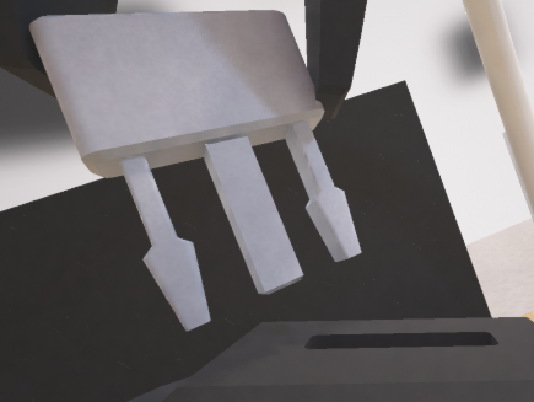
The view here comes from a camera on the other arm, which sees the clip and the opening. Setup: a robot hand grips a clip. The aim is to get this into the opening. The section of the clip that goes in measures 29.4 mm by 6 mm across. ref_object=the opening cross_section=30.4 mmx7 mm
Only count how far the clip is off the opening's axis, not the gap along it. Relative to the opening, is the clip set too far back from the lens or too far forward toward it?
Too far forward toward the lens, 1.6 mm.
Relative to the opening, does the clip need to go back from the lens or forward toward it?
Back from the lens, 1.6 mm.
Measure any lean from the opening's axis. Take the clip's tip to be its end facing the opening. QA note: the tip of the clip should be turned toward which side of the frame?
Left
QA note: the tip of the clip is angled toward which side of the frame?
Right
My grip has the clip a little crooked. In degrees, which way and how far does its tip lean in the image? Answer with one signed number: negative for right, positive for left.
-21.1°
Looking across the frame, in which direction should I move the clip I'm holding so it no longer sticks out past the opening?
To the right.
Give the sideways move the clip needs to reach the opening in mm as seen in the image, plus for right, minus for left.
+18.4 mm
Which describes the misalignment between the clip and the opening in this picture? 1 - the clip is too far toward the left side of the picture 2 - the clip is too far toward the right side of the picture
1
